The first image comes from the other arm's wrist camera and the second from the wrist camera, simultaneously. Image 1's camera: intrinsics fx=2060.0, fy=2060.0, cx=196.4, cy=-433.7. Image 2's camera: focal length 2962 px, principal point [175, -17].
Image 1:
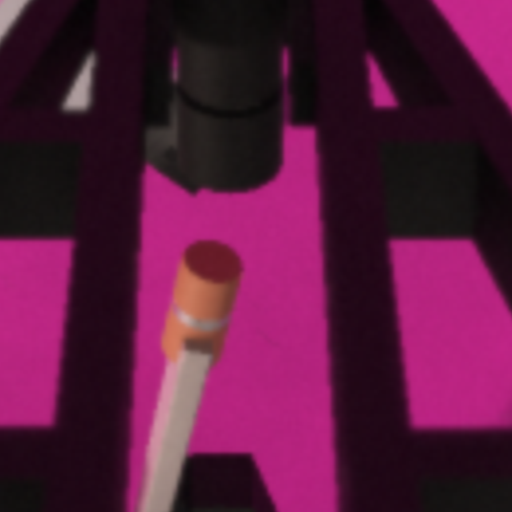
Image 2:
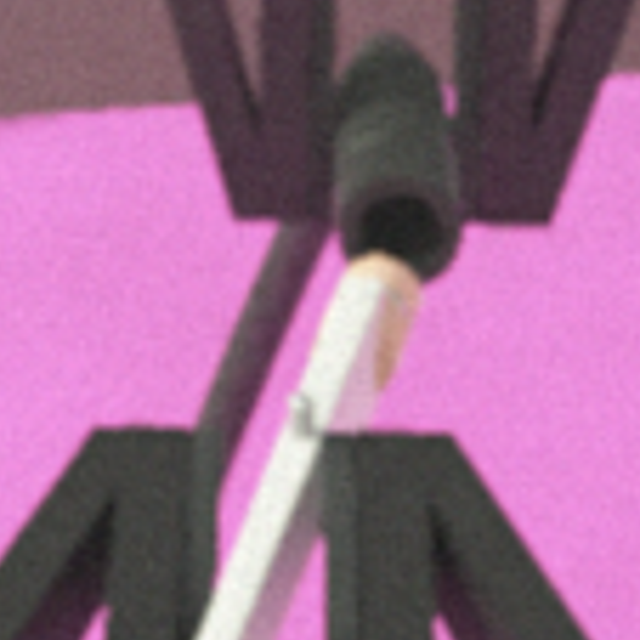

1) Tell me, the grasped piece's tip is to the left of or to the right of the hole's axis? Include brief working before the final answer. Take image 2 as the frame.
Tip at [381, 294], hole at [399, 234]
Gap along the axis ≈ 9.6 mm
Pushed straight in, it lands at [377, 228]
Its miss has a component of 22.1 px to the left
Scale that way ≈ 15.99 px/mm
Offset = 22.1 / 15.99 = 1.4 mm
=> Left
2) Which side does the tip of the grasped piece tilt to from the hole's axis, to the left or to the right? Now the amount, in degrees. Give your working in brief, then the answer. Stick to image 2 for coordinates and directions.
Tip at [381, 294]
30 mm back along its center line: [278, 542]
If it were straight, that would be at [397, 550]
The difference has a component of 117.6 px to the left
At about 19.94 px/mm, that's 117.6 / 19.94 = 5.9 mm
Its rear end leans asin(5.9 / 30) = 11° that way, so its tip points to the right
=> 11 deg right
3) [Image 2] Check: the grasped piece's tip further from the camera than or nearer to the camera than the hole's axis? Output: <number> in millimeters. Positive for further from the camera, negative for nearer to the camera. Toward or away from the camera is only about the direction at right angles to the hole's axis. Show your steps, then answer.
Image 2: tip at [381, 294], hole at [399, 234]
Image 1: tip at [212, 261], hole at [230, 158]
Let g be the gap along the axis, d the offset away from image 2's camera, and s the offset to the right in image 2
s ≈ -1.4 mm
In image 2 it looks 3.5 mm out along the axis: 0.41 g + 0.91 d + 0.01 s = 3.5
In image 1 it looks 7.7 mm out along the axis: 0.77 g - 0.63 d + 0.06 s = 7.7
Solving: g = 9.7 mm, d = -0.5 mm
=> -0.5
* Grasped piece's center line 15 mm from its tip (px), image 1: [177, 404]
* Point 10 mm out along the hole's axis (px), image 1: [231, 261]
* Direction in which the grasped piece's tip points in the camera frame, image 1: [0.19, -0.90, -0.39]
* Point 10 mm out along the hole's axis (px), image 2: [405, 303]
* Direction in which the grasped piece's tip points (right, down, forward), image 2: [0.24, -0.32, 0.92]
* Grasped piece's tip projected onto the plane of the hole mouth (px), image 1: [212, 161]
